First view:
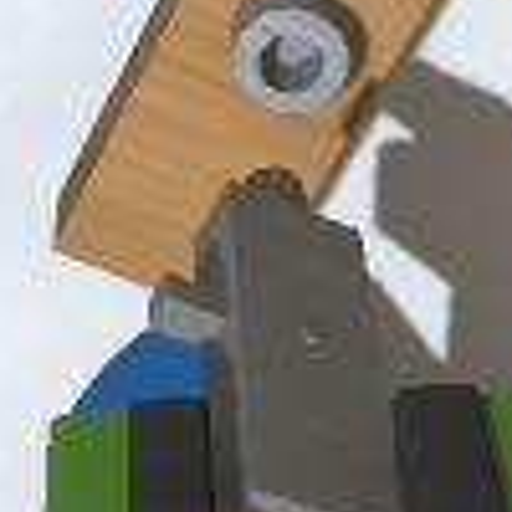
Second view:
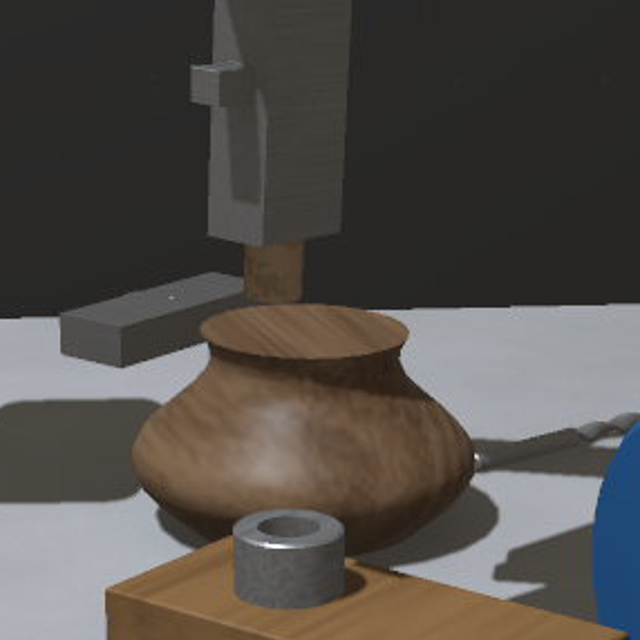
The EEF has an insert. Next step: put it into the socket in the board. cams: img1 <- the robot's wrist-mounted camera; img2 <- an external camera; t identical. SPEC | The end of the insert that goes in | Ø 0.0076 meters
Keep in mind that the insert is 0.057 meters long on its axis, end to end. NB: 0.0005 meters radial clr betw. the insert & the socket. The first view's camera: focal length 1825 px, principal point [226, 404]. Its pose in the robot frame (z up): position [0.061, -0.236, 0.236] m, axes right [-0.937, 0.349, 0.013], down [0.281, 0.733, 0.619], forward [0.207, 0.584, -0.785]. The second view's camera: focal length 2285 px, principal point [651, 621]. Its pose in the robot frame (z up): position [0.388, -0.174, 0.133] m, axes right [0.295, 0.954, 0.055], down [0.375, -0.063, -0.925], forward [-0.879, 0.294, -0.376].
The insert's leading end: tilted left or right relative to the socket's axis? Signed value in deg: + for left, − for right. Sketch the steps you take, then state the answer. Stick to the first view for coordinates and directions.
Leading end at [272, 192]
50 mm back along its center line: [305, 491]
If it were straight, that would be at [289, 475]
The difference has a component of 15.2 px right
At about 10.68 px/mm, that's 15.2 / 10.68 = 1.4 mm
Its rear end leans asin(1.4 / 50) = 2° that way, so its leading end points left
Answer: 2

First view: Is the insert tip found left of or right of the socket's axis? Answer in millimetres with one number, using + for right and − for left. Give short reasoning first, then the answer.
Leading end at [272, 192], socket at [291, 64]
Gap along the axis ≈ 33.5 mm
Pushed straight in, it lands at [263, 55]
Its miss has a component of 26.5 px left
Scale that way ≈ 7.73 px/mm
Offset = 26.5 / 7.73 = 3.4 mm
Answer: -3.4

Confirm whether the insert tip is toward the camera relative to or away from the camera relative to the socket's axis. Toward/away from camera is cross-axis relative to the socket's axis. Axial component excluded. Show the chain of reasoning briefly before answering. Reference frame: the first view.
The first view: leading end at [272, 192], socket at [291, 64]
The second view: leading end at [272, 296], socket at [288, 526]
Let g be the gap along the axis, d the offset away from the first view's camera, and s the offset to the right in the first view
s ≈ -3.4 mm
In the first view it looks 14.2 mm out along the axis: 0.47 g + 0.88 d + 0.01 s = 14.2
In the second view it looks 30.4 mm out along the axis: 0.94 g - 0.04 d + 0.34 s = 30.4
Solving: g = 33.5 mm, d = -1.7 mm
Answer: toward

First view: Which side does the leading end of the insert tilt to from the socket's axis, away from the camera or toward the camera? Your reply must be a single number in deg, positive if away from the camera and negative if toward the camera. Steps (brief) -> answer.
Leading end at [272, 192]
50 mm back along its center line: [305, 491]
If it were straight, that would be at [289, 475]
The difference has a component of 17.6 px away from the camera
At about 8.08 px/mm, that's 17.6 / 8.08 = 2.2 mm
Its rear end leans asin(2.2 / 50) = 3° that way, so its leading end points toward the camera
Answer: -3
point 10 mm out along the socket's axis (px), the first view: [294, 102]
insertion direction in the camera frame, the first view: [-0.01, -0.62, 0.79]
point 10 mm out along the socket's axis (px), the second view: [288, 458]
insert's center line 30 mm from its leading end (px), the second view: [281, 65]
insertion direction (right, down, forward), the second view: [-0.05, 0.92, 0.38]
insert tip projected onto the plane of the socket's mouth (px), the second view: [274, 534]

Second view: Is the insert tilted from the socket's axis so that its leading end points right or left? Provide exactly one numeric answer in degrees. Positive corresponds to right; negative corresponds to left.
-3

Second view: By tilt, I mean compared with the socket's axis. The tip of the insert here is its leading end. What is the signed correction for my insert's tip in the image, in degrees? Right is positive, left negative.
3°

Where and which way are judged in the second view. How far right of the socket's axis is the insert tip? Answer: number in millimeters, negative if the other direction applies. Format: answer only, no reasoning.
-2.0

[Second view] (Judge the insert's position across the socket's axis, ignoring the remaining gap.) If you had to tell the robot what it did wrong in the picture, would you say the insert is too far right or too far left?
I'd say it's too far left.
